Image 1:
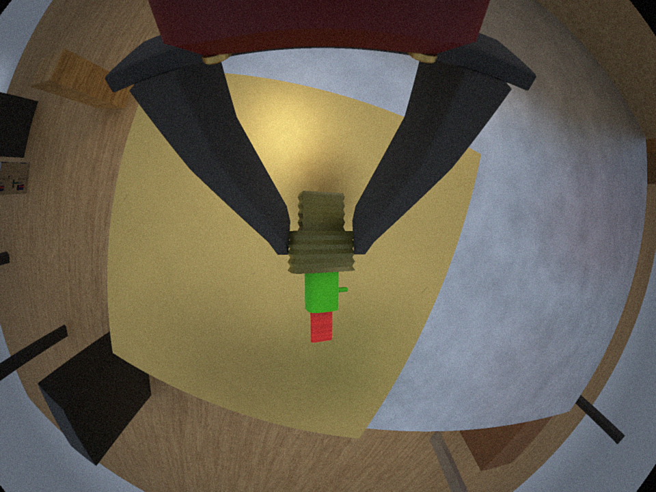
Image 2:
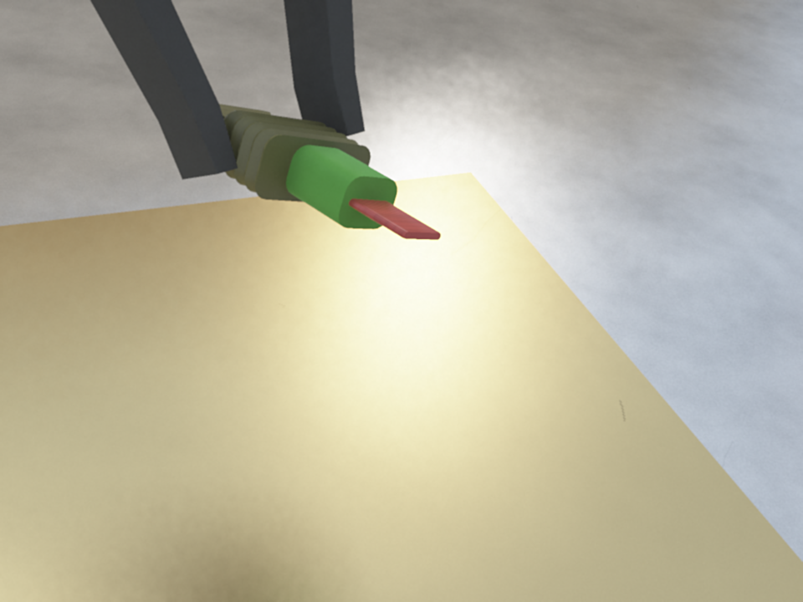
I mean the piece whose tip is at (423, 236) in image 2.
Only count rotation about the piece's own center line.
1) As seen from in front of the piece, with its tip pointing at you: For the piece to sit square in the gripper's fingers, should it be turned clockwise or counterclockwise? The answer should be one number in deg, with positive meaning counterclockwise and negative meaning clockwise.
20
